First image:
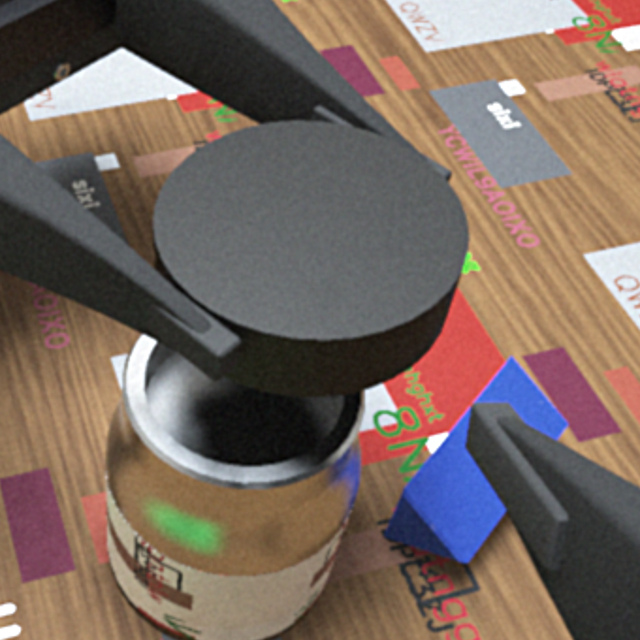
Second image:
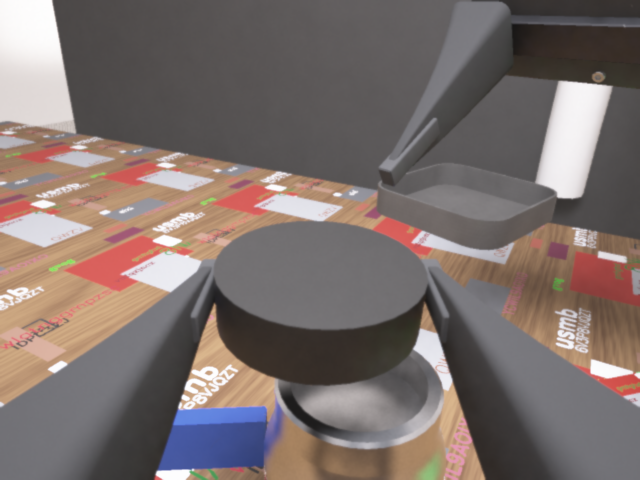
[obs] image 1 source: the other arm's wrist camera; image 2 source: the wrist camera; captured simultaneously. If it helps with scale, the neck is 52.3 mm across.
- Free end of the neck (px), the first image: (243,381)
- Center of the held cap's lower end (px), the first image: (300,281)
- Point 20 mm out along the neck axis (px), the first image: (252,321)
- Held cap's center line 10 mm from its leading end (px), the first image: (305,245)
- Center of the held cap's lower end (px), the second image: (318,314)
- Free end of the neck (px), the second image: (358,378)
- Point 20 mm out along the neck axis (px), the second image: (362,324)
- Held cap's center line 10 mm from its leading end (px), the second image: (319,285)
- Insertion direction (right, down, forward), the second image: [-0.02, 0.91, 0.42]
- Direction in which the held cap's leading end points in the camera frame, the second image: [-0.05, 0.89, 0.45]
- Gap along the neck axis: 22.6 mm
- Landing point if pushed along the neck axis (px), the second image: (316,375)
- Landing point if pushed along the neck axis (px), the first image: (286,350)

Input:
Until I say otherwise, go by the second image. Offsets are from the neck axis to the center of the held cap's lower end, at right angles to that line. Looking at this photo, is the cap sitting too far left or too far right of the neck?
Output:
It's sitting too far left.

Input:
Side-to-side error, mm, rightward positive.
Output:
-13.0 mm

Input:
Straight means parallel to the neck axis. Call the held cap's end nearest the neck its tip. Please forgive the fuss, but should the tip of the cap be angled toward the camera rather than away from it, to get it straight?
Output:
Yes

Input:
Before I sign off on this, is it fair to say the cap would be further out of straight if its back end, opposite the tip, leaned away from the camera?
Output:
No

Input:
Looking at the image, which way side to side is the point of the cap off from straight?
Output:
Left

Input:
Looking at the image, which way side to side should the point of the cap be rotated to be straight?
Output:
Right

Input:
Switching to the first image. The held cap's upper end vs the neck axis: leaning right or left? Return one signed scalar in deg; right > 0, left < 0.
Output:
-3
